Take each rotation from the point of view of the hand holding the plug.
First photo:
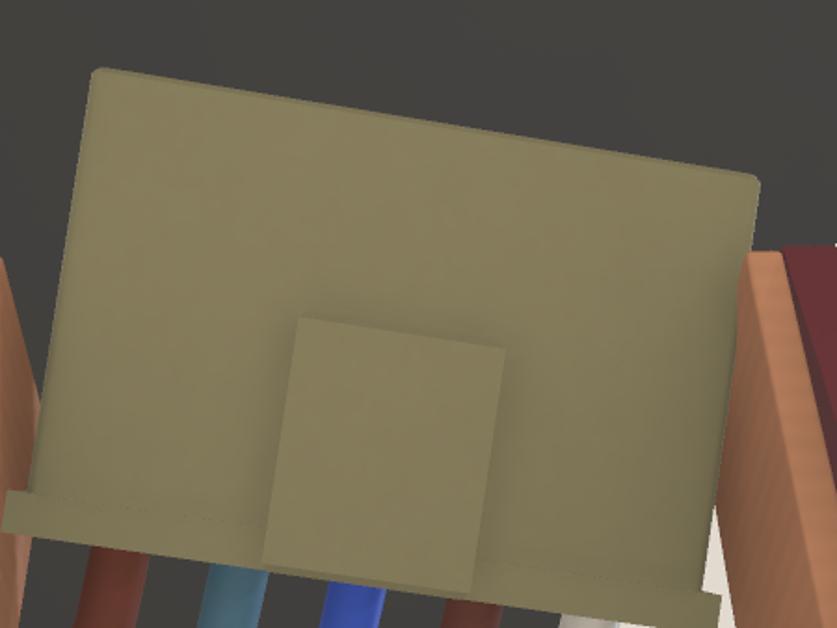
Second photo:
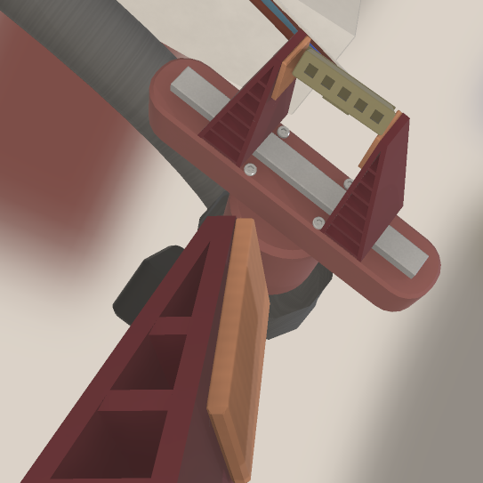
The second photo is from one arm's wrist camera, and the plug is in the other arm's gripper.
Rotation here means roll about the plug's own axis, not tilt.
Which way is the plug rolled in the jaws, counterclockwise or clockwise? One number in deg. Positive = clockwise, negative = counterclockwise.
3
